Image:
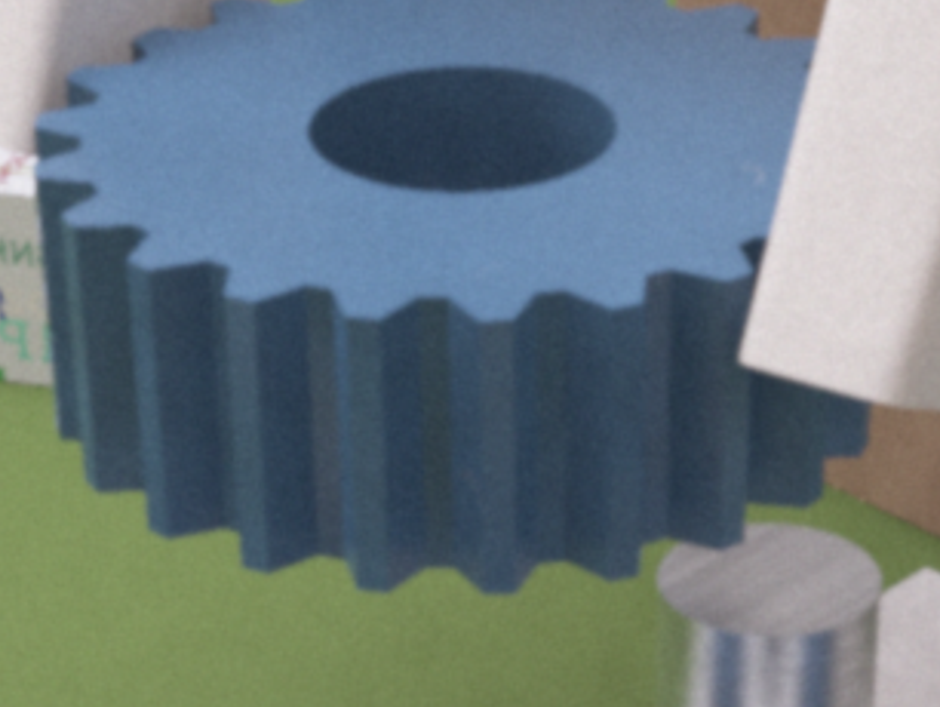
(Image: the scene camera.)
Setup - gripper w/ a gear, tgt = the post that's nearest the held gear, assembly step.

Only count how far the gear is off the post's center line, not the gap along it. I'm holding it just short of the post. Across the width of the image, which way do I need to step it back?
To the right.
